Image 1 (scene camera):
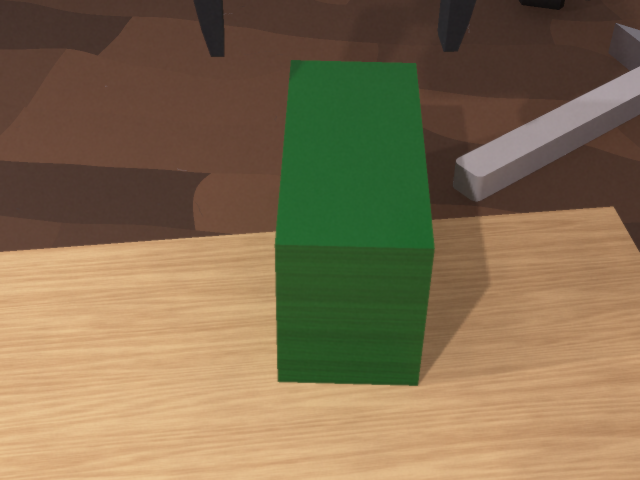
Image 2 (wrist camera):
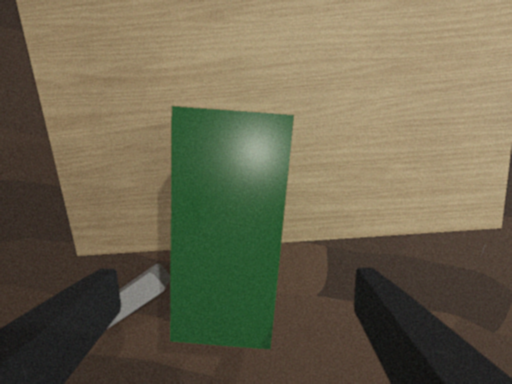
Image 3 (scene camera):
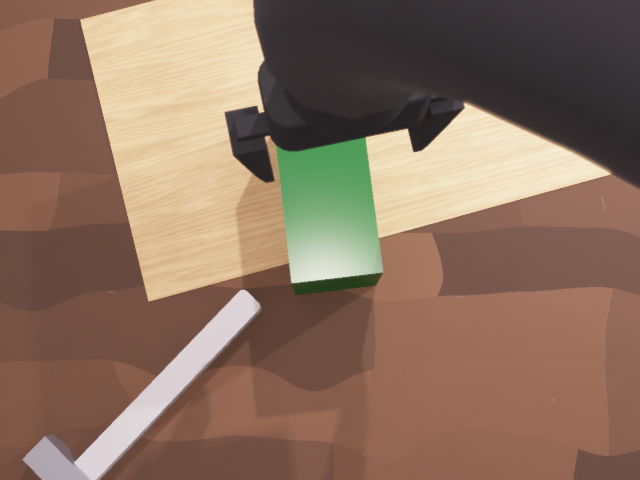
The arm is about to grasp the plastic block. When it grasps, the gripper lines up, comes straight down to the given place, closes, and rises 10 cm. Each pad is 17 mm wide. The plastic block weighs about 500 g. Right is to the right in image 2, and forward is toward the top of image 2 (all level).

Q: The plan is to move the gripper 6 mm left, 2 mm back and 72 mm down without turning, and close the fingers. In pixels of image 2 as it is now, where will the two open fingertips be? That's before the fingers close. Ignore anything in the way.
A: (171, 226) and (304, 225)

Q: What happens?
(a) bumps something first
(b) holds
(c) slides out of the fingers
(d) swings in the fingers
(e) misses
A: b
